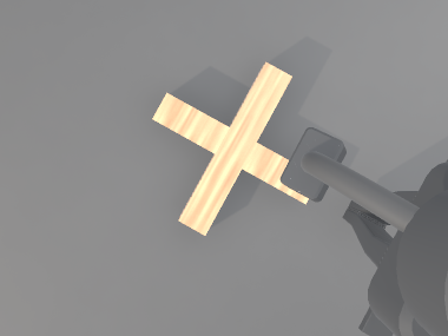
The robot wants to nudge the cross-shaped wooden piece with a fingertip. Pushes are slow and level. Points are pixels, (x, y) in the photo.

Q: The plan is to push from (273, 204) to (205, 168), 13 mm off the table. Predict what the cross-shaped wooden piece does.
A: It slides, and turns clockwise by about 20° (seen from above).
